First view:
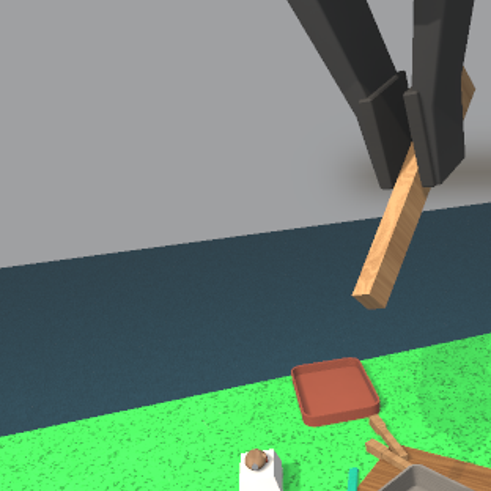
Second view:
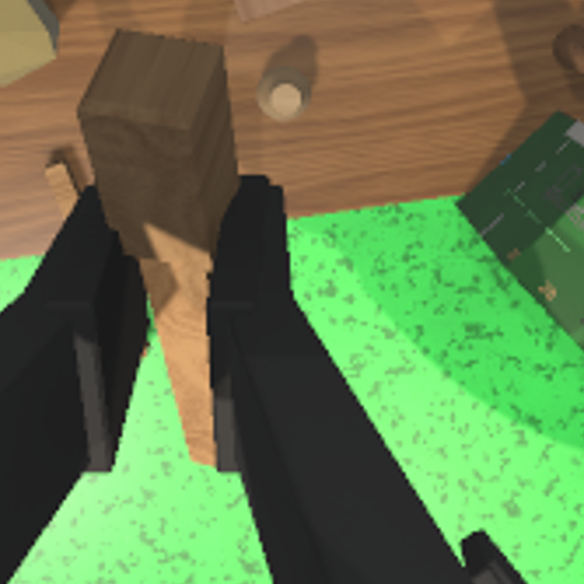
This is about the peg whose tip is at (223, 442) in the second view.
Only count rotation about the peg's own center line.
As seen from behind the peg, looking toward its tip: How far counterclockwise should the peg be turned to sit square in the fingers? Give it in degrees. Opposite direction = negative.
13
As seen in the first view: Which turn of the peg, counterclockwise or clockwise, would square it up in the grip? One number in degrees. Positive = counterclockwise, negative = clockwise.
-13
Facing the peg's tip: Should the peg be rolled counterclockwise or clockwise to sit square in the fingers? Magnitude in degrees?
clockwise, 13°
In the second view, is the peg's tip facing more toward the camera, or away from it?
away
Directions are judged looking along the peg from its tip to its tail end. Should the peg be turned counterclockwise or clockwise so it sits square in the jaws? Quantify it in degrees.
clockwise, 13°
